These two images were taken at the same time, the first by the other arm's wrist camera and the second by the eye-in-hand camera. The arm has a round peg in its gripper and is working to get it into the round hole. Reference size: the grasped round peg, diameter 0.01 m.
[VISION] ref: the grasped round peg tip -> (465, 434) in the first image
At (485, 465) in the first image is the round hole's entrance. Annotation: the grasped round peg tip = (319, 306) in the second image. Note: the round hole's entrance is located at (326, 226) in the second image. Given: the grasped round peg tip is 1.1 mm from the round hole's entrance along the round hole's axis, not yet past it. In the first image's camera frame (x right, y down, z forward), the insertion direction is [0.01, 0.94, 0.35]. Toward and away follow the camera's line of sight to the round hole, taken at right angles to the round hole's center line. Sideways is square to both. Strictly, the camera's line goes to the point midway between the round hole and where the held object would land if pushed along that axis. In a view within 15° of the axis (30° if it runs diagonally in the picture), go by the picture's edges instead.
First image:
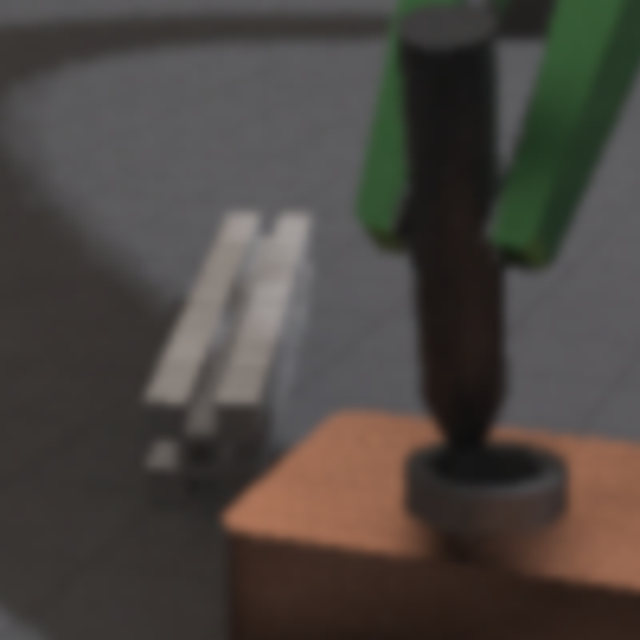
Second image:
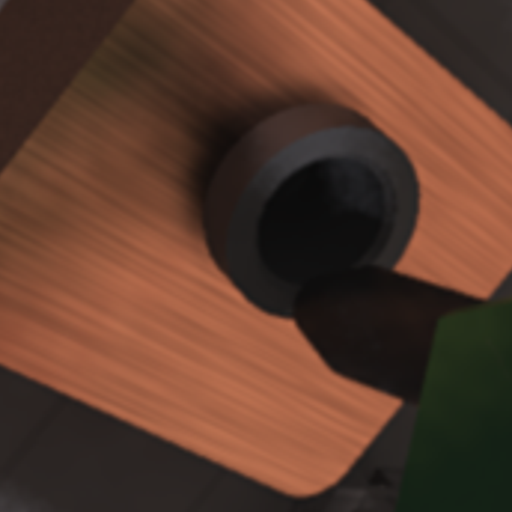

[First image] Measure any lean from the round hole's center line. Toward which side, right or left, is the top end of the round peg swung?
left

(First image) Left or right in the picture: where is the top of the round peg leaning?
Left

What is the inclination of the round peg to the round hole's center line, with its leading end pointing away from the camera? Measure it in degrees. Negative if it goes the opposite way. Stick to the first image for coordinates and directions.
18

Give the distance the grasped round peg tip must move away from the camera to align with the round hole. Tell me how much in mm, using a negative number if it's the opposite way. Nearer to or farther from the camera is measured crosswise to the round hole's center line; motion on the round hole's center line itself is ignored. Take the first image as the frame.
-6.9

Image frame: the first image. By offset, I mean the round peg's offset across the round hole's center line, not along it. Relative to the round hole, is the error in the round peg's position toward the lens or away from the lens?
Away from the lens
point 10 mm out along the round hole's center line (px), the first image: (488, 380)
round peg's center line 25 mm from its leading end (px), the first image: (456, 251)
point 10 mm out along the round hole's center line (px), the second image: (384, 284)
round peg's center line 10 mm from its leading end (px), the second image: (393, 333)
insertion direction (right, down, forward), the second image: [-0.54, -0.52, 0.66]
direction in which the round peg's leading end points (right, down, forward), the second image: [-0.70, -0.24, 0.67]
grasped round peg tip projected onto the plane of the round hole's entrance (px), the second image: (313, 300)
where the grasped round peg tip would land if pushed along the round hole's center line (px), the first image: (465, 443)
